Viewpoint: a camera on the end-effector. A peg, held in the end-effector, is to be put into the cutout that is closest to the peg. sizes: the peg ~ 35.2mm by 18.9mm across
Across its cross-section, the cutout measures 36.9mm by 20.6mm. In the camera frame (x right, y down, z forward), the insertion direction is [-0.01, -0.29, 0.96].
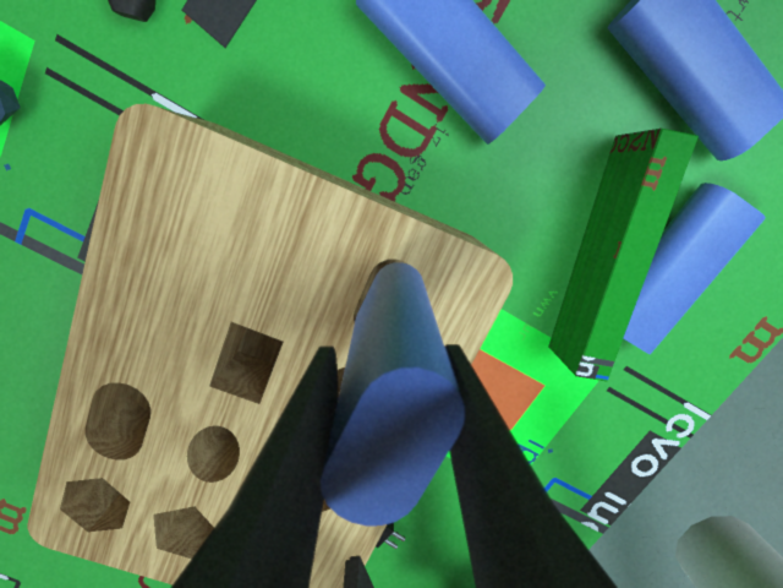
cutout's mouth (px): (385, 300)
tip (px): (389, 305)
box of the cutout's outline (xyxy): [353, 259, 417, 339]
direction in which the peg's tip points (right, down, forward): [-0.01, -0.29, 0.96]
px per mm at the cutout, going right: 2.4
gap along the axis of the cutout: 15.9 mm
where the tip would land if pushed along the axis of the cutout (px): (388, 293)
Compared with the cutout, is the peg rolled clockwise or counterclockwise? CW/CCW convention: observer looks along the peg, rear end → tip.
clockwise
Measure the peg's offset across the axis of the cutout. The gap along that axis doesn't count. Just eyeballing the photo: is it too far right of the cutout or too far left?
It's too far right.
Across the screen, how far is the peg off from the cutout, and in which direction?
1.5 mm to the right
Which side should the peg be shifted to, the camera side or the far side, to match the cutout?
The far side, 3.0 mm.
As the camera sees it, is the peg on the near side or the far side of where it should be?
the near side
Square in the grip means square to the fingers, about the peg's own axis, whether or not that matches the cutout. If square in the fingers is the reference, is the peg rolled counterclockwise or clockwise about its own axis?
clockwise
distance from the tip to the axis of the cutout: 3.3 mm
